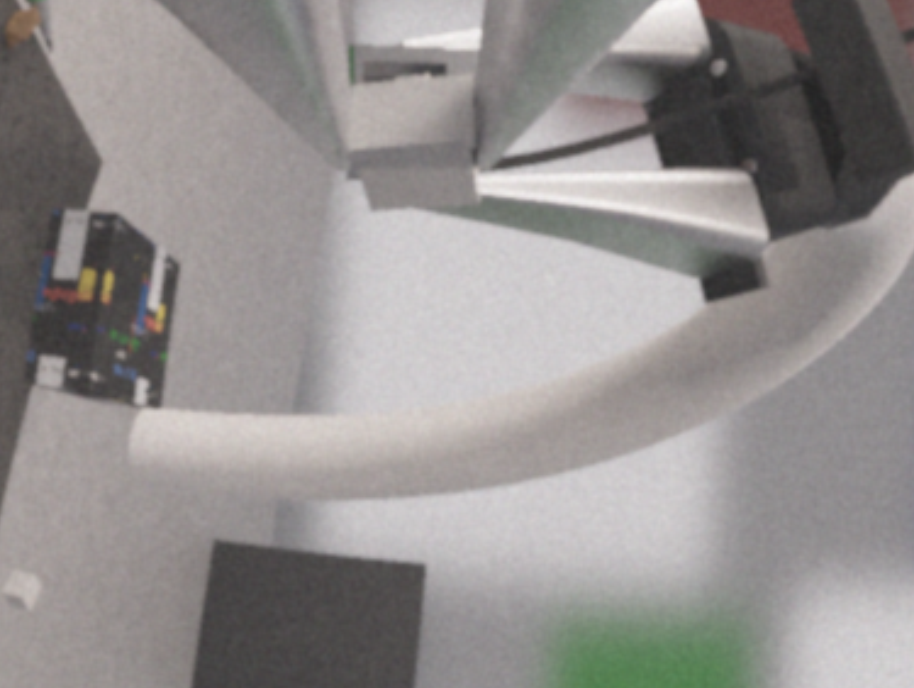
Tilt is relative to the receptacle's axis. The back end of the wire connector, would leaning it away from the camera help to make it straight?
No
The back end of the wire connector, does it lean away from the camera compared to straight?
Yes
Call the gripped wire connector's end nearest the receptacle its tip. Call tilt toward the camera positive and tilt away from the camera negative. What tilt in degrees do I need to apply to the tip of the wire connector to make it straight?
-15°
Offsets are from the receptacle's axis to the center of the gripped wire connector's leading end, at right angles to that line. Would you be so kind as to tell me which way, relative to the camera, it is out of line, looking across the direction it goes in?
Toward the camera
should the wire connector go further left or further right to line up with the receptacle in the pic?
further left
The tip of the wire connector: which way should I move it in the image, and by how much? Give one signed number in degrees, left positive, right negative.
16°
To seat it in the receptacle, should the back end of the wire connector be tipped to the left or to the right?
right
